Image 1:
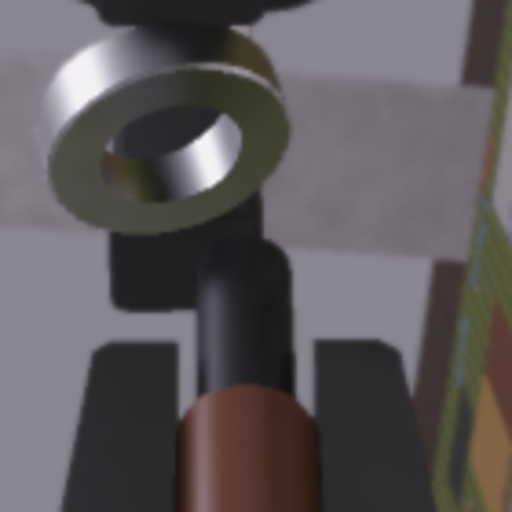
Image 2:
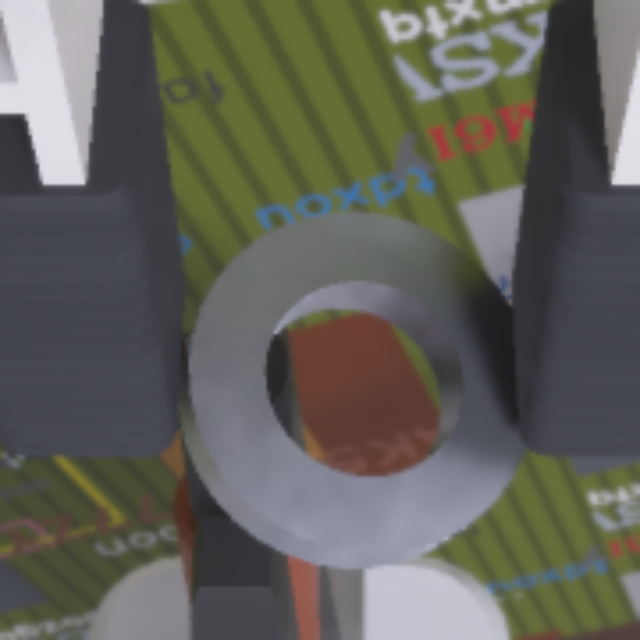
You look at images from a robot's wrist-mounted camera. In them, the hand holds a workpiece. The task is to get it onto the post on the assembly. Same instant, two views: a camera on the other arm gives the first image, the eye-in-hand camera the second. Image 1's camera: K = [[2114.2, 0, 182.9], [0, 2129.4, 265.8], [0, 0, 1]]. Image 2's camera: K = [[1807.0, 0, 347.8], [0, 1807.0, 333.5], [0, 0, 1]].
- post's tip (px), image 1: x=244, y=271
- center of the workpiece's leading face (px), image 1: x=171, y=155
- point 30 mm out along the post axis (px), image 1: x=240, y=40
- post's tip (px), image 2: x=229, y=367
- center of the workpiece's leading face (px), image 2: x=346, y=400
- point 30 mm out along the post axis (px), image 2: x=191, y=3
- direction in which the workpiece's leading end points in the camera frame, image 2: [-0.23, 0.31, 0.92]
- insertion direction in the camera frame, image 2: [0.00, 0.54, 0.84]
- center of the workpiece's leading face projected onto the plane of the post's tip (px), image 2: x=346, y=447
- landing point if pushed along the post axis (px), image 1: x=169, y=198
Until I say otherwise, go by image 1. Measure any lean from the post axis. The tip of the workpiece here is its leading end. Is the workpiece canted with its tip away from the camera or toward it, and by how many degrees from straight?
Tip away from the camera, 13°
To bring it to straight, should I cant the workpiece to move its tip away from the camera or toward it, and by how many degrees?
Tip toward the camera, 13°
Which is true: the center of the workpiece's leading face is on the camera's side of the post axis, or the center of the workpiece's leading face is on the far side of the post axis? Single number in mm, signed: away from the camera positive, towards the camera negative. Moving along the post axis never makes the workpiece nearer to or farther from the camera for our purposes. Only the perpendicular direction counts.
-6.6
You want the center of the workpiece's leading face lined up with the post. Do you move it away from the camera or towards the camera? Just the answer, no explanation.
away
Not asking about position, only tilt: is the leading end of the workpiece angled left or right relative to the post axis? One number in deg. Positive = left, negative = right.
-14
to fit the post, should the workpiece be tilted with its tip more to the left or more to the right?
left
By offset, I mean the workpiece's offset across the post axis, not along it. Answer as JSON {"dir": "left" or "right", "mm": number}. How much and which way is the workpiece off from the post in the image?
{"dir": "left", "mm": 5.3}
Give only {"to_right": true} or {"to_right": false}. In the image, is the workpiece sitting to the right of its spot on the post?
{"to_right": false}
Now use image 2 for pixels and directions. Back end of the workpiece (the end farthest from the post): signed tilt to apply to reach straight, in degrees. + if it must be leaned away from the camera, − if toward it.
15°
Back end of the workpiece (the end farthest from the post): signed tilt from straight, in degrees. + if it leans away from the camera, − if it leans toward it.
-15°
